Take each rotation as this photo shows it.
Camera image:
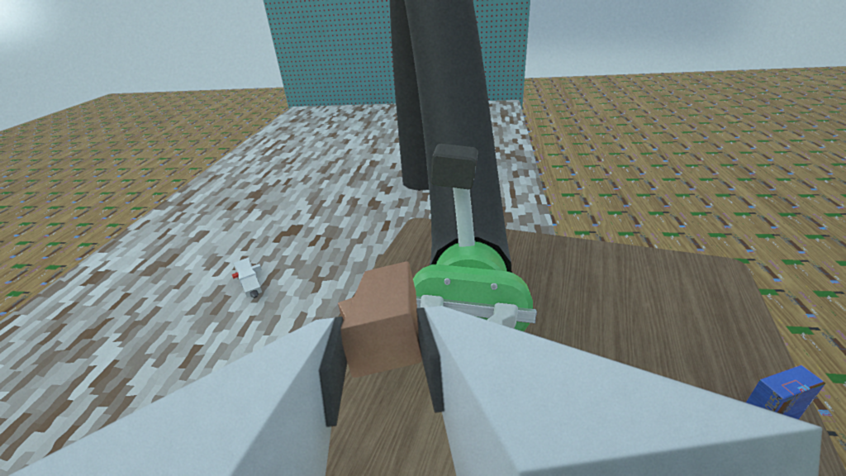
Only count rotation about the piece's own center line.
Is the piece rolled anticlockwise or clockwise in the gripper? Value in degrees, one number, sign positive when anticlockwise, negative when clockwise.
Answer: +8

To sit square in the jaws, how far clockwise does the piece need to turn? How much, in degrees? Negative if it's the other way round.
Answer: +8
